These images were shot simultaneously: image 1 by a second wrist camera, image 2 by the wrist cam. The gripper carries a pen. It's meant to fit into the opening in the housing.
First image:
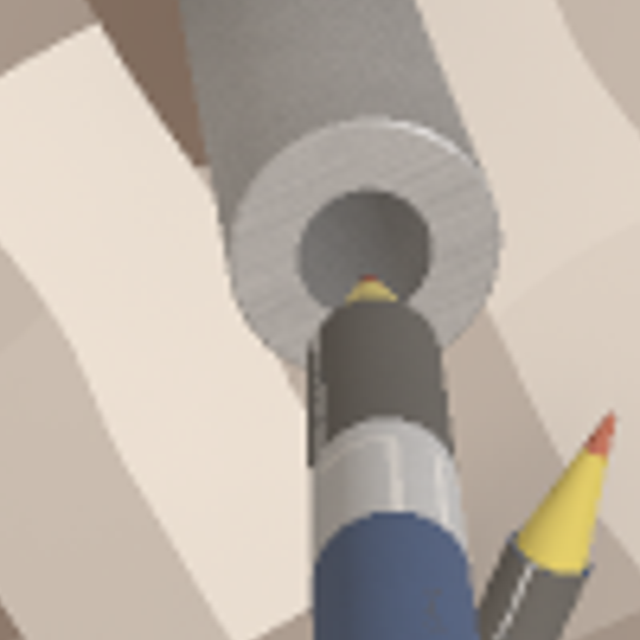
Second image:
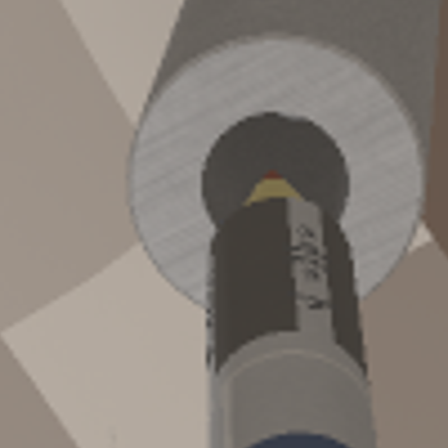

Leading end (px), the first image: (367,279)
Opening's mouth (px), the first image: (364,254)
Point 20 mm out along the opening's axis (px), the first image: (394,358)
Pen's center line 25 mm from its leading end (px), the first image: (376,396)
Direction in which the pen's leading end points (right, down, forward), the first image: [0.05, -0.53, 0.85]
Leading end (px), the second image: (271,176)
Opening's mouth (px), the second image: (275,185)
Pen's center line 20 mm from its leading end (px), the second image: (279,277)
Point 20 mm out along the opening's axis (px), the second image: (256,270)
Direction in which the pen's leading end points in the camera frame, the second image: [0.05, -0.53, 0.85]
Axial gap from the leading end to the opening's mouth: 2.1 mm
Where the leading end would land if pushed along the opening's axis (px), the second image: (273,168)
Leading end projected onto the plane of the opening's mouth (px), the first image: (364,269)
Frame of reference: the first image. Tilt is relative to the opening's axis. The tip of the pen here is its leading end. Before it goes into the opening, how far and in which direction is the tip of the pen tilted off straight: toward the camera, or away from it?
5° away from the camera
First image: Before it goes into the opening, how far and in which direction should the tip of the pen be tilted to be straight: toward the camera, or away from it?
5° toward the camera
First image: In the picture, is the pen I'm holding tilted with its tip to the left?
No
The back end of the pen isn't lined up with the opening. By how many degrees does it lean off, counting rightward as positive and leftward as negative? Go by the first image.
-4°
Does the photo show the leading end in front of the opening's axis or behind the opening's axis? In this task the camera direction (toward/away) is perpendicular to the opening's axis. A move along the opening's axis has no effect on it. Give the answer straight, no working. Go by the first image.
Behind
